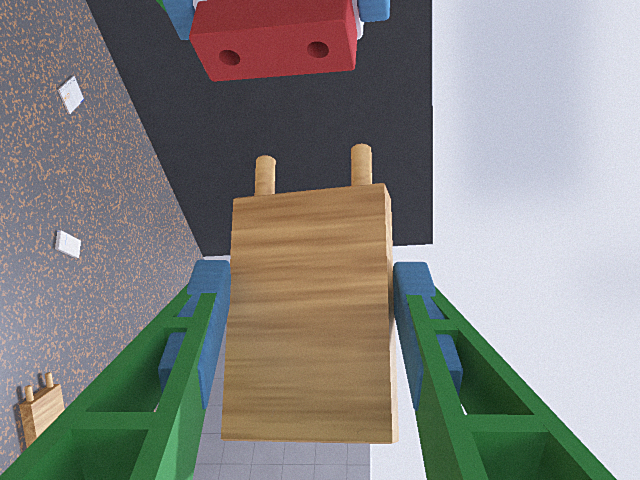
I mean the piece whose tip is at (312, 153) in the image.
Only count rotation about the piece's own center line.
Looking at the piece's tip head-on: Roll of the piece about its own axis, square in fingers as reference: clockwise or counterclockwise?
clockwise
